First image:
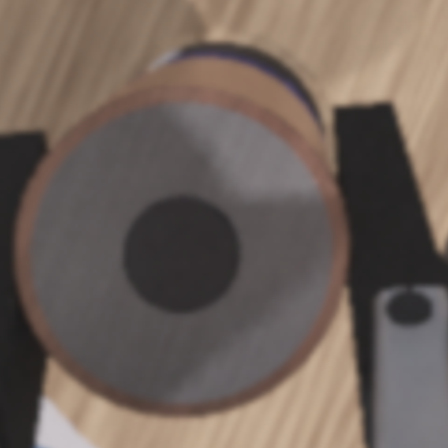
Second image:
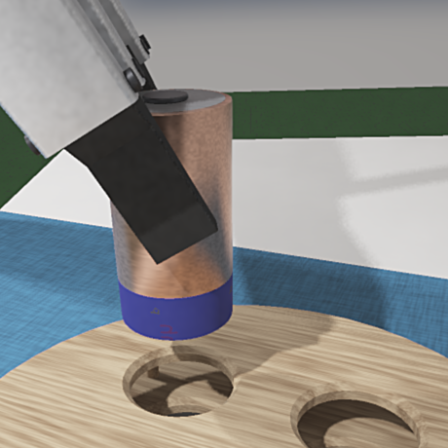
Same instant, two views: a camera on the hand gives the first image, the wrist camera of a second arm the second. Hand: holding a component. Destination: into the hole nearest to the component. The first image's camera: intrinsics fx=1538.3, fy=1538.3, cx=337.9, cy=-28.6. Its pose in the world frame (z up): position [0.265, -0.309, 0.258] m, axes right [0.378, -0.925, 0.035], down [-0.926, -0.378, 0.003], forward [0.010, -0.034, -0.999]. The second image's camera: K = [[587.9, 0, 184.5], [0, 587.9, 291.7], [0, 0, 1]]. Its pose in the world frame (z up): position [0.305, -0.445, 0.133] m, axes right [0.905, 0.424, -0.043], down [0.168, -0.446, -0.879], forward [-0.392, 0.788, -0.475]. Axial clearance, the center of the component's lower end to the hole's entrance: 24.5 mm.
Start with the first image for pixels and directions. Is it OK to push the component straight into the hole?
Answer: Yes. It's lined up and straight, so slide it straight in.
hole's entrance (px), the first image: (218, 149)
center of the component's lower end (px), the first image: (208, 171)
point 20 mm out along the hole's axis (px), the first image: (212, 166)
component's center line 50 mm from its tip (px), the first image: (188, 233)
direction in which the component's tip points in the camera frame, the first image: [-0.04, 0.00, 1.00]
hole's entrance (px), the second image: (181, 378)
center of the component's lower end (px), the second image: (177, 311)
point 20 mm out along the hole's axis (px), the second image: (178, 324)
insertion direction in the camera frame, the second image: [0.04, 0.88, 0.47]
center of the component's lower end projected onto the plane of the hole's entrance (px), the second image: (181, 377)
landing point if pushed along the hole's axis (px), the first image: (216, 150)
